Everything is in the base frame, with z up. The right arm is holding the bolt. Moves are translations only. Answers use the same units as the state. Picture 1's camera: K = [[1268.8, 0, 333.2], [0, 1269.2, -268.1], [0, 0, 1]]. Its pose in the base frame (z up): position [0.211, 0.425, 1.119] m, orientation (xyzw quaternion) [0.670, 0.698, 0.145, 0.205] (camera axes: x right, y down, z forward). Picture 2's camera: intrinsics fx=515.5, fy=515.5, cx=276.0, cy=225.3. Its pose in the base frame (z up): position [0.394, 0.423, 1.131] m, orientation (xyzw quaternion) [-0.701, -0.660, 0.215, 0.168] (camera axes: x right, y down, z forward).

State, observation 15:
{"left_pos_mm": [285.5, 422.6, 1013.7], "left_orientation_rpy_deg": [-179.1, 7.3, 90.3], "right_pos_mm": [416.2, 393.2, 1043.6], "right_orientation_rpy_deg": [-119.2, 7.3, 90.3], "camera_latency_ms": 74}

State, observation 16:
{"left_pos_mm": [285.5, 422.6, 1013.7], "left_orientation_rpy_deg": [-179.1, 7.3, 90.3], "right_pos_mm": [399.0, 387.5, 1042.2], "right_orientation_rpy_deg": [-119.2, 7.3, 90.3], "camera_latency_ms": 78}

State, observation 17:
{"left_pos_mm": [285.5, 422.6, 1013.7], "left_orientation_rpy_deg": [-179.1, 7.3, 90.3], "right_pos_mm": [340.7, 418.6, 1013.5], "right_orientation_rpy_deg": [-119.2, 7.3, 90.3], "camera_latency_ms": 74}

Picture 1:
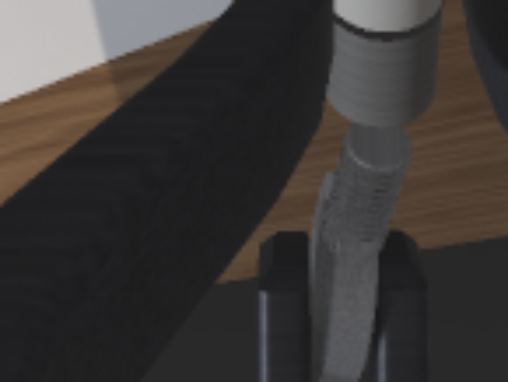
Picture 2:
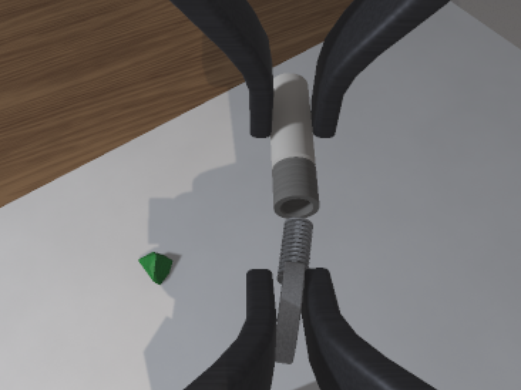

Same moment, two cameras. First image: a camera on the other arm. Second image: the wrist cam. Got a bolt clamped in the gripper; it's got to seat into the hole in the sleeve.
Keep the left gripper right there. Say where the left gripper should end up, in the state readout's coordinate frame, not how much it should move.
[285.5, 422.6, 1013.7]

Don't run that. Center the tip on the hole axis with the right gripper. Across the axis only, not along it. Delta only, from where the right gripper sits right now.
[-0.1, -0.3, -2.6]

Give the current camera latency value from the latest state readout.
74 ms
